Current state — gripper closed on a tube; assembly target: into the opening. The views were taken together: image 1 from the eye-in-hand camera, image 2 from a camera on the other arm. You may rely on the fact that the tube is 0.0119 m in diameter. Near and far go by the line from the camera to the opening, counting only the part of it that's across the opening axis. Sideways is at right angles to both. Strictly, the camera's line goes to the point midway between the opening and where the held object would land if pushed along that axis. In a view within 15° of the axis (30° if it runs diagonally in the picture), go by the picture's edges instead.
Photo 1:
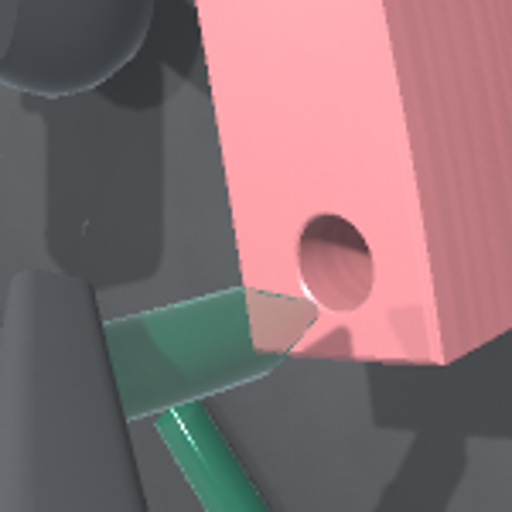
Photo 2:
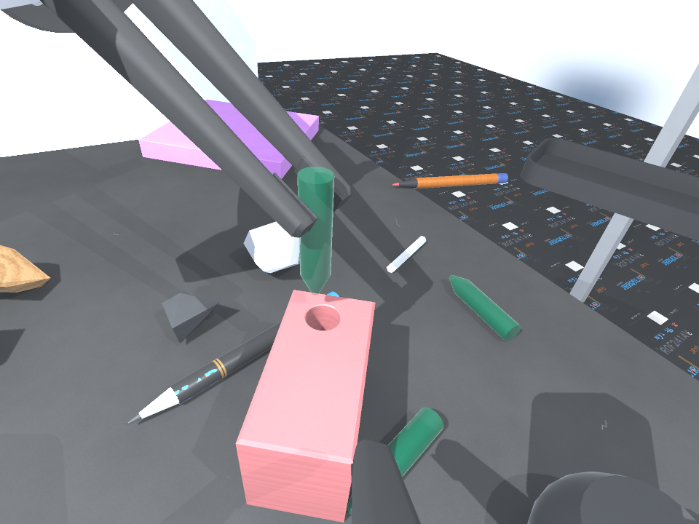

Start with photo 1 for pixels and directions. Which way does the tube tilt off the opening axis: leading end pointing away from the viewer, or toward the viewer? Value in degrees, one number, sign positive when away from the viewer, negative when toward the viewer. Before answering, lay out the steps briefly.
Leading end at (310, 310)
20 mm back along its center line: (187, 351)
If it were straight, that would be at (186, 355)
The difference has a component of 2.6 px toward the viewer
At about 4.96 px/mm, that's 2.6 / 4.96 = 0.5 mm
Its tail end leans asin(0.5 / 20) = 1° that way, so its leading end points away from the viewer
So: 1

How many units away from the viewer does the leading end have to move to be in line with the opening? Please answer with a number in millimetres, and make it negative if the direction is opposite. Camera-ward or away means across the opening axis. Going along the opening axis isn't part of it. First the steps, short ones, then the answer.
Photo 1: leading end at (310, 310), opening at (332, 264)
Photo 2: leading end at (315, 292), opening at (323, 316)
Let g be the gap along the axis, d the offset away from photo 1's camera, and s the offset downward in photo 1
s ≈ 4.8 mm
In photo 1 it looks 4.5 mm out along the axis: 0.73 g + 0.68 d - 0.01 s = 4.5
In photo 2 it looks -3.6 mm across the axis (right is positive): 0.99 d - 0.12 s = -3.6
Solving: g = 9.1 mm, d = -3.1 mm
So: 3.1

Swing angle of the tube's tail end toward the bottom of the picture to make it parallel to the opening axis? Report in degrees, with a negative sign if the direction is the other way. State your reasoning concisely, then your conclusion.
Leading end at (310, 310)
20 mm back along its center line: (187, 351)
If it were straight, that would be at (186, 355)
The difference has a component of 4.1 px toward the top of the picture
At about 8.18 px/mm, that's 4.1 / 8.18 = 0.5 mm
Its tail end leans asin(0.5 / 20) = 1° that way, so its leading end points toward the bottom of the picture
So: 1
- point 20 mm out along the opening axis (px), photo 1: (219, 304)
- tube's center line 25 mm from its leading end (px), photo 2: (315, 243)
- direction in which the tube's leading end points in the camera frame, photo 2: [-0.06, 0.77, 0.64]
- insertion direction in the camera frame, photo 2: [-0.08, 0.78, 0.62]
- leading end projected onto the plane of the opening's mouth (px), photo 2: (314, 308)
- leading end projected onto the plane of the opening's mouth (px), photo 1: (359, 291)
